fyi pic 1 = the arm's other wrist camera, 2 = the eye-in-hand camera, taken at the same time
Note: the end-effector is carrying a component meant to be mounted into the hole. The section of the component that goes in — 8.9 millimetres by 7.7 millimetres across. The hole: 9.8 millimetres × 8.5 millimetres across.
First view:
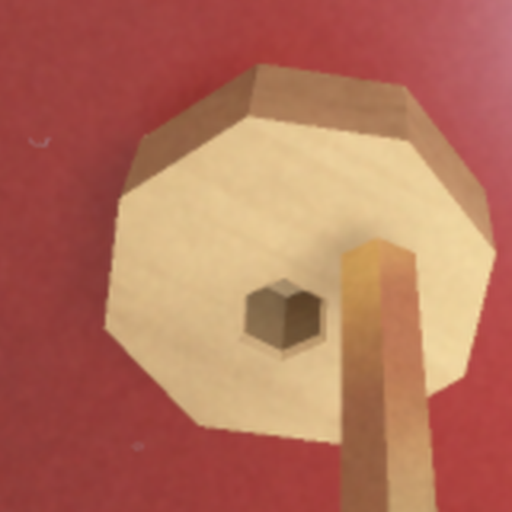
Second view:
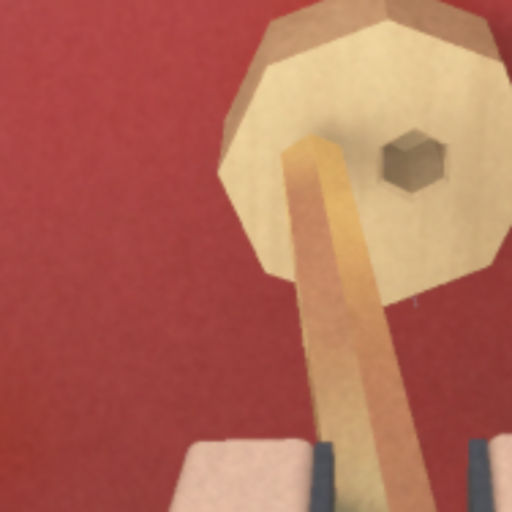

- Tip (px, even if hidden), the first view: [377, 266]
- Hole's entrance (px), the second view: [414, 165]
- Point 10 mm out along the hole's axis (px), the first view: [275, 381]
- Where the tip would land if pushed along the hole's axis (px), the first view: [377, 243]
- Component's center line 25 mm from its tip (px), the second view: [335, 286]

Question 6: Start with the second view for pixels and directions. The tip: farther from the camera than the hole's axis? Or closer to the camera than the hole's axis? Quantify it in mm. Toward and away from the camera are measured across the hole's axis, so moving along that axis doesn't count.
5 mm closer

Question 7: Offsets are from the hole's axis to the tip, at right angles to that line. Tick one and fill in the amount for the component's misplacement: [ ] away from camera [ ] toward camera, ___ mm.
Toward camera, 5 mm

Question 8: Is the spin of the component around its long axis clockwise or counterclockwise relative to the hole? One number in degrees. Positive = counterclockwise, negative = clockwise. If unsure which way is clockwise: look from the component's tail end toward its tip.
+3

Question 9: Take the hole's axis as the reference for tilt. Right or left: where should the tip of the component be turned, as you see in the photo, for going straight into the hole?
right

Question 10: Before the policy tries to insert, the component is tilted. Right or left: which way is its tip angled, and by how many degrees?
Left, 6 degrees
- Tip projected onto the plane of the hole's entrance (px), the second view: [310, 144]
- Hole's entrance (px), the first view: [281, 319]
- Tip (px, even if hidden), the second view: [310, 163]

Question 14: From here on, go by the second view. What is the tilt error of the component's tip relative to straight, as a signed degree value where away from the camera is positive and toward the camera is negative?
+4°

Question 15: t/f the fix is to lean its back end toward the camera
false

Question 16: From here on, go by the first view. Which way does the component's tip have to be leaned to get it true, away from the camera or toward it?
Away

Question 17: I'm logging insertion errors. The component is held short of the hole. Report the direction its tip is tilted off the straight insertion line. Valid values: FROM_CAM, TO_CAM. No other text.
TO_CAM
